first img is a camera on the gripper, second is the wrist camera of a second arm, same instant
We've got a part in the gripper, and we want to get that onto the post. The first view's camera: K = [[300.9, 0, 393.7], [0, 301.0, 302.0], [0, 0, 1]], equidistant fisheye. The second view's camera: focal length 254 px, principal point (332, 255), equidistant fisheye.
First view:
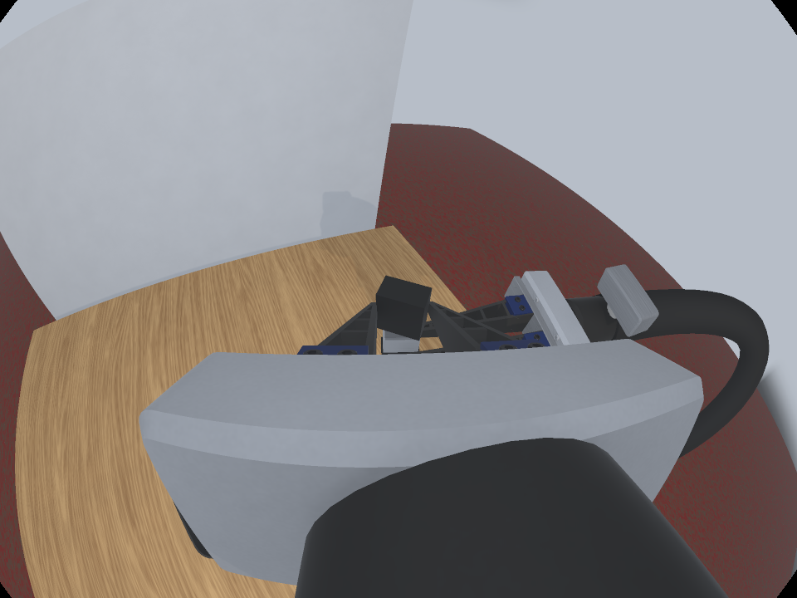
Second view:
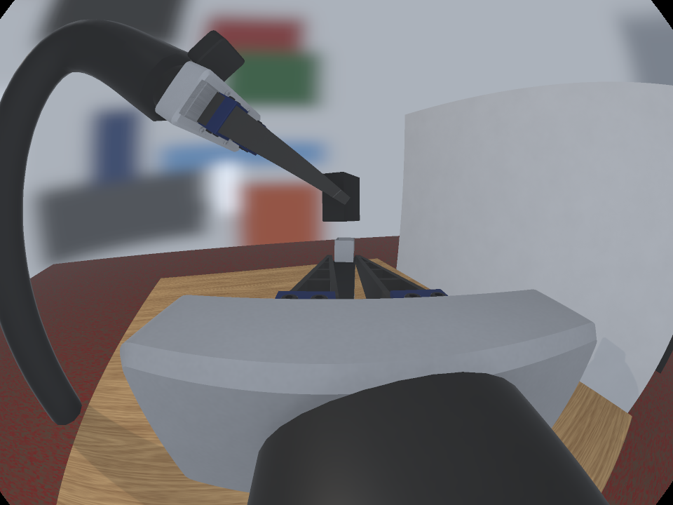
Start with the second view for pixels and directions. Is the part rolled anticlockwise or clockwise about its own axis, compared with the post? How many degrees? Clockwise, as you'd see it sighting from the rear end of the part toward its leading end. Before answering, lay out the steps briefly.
Across its leading end, its midline runs from (332, 221) to (352, 221)
Matched to the post, that would run from (330, 221) to (353, 221)
So it's rolled about 22° clockwise
Answer: clockwise, 22 degrees
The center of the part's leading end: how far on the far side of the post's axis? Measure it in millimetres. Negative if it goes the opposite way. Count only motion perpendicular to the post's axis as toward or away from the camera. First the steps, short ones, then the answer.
The second view: leading end at (342, 221), post at (345, 238)
The first view: leading end at (401, 325), post at (401, 333)
Let g be the gap along the axis, d the offset away from the second view's camera, and s the offset to the right in the second view
s ≈ -2.2 mm
In the second view it looks 10.8 mm out along the axis: 1.0 g + 0.09 d = 10.8
In the first view it looks 0.1 mm across the axis (right is positive): -0.99 d - 0.17 s = 0.1
Solving: g = 10.8 mm, d = 0.3 mm
Answer: 0.3
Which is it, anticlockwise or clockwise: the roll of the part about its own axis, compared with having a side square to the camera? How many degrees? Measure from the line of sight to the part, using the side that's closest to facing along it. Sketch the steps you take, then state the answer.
Across its leading end, its midline runs from (332, 221) to (352, 221)
Square to the camera, that would run from (330, 221) to (353, 221)
So it's rolled about 25° clockwise
Answer: clockwise, 25 degrees
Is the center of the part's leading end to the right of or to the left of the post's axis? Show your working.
Leading end at (342, 221), post at (345, 238)
Gap along the axis ≈ 10.9 mm
Pushed straight on, it lands at (341, 238)
Its miss has a component of 3.5 px to the left
Scale that way ≈ 1.62 px/mm
Offset = 3.5 / 1.62 = 2.2 mm
Answer: left
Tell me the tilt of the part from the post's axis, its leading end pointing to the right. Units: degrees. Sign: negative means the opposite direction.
1
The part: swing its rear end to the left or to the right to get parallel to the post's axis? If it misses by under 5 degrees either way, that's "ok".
ok
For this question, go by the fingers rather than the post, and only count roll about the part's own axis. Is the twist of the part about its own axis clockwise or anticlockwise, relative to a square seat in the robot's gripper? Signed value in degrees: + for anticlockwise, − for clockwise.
-22
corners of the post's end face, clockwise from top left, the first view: (382, 325), (418, 325), (420, 340), (382, 341)
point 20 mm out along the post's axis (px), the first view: (402, 311)
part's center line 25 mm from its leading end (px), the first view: (404, 295)
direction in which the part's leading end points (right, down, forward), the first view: [-0.02, 0.64, 0.77]
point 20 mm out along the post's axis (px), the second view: (345, 206)
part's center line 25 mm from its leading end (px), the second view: (341, 180)
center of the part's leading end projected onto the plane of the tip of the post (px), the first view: (401, 336)
